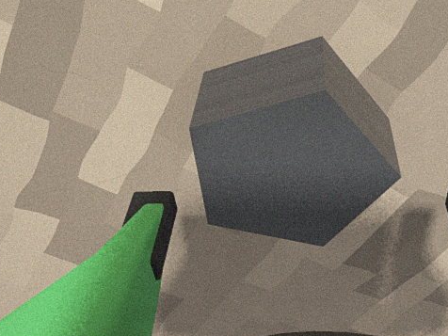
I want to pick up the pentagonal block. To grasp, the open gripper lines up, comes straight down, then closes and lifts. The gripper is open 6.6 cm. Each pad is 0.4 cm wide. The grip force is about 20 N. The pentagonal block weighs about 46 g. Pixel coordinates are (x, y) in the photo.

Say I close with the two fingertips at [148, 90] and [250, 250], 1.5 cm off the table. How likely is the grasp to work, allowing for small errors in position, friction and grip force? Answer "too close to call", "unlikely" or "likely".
unlikely
